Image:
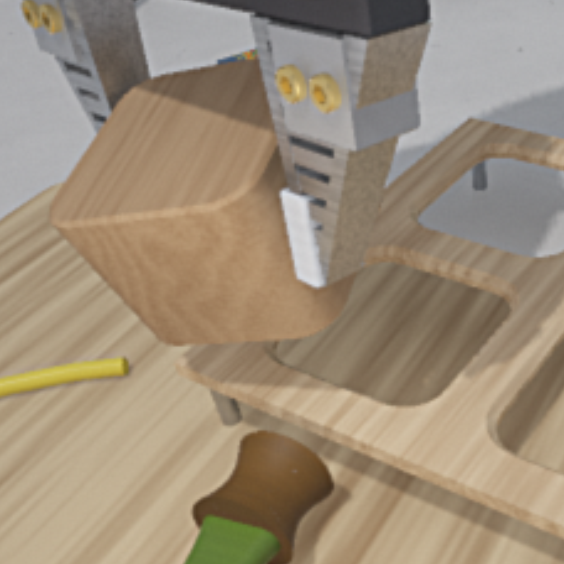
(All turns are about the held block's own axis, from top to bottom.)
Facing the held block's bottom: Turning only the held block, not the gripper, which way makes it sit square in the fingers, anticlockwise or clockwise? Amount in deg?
29° anticlockwise
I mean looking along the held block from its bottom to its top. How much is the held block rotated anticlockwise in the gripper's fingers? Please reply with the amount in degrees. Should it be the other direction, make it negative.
-29
